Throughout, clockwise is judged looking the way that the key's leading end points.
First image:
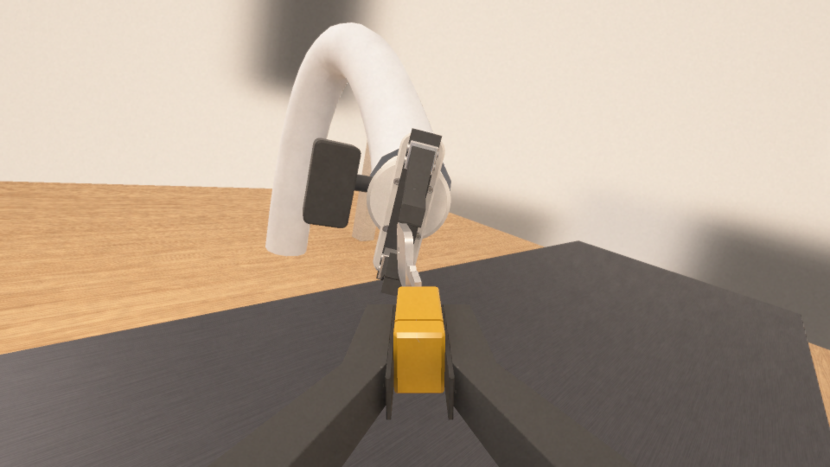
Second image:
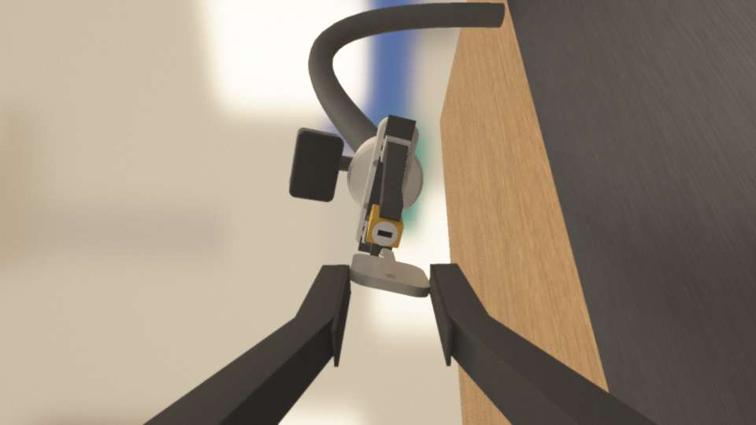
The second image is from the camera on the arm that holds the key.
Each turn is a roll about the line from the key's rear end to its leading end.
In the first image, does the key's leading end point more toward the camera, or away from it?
Toward

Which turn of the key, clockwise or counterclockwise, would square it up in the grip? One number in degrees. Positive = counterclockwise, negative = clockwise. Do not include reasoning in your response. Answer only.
14

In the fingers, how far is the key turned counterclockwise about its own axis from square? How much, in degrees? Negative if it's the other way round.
-14
